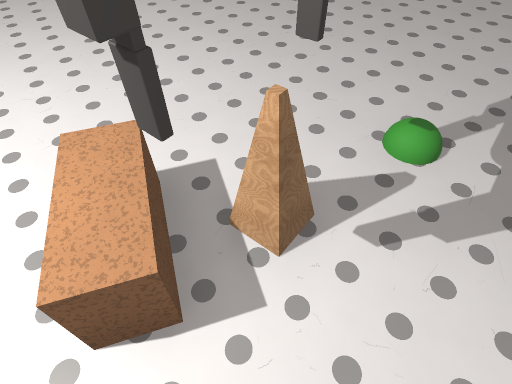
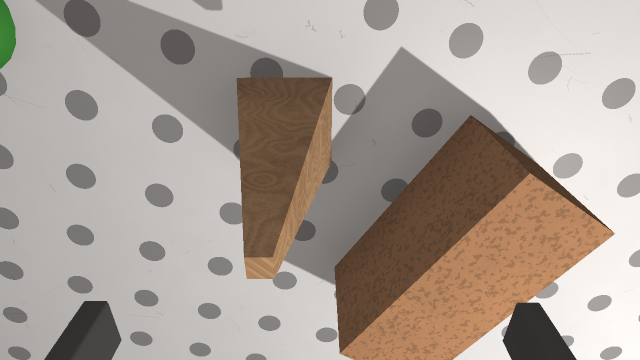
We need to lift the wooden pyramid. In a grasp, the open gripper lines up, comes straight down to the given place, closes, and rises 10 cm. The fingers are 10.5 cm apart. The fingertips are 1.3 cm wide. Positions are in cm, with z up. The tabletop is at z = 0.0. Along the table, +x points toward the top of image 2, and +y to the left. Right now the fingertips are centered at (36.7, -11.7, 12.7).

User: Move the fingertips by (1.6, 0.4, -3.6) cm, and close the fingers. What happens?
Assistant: It's held firmly, and lifts cleanly.

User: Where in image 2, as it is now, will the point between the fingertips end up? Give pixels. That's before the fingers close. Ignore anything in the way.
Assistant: (300, 199)

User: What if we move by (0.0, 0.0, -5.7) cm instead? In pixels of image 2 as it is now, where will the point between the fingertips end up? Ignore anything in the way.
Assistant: (314, 205)

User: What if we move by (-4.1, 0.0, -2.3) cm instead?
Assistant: (314, 347)

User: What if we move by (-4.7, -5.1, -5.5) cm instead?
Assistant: (428, 293)
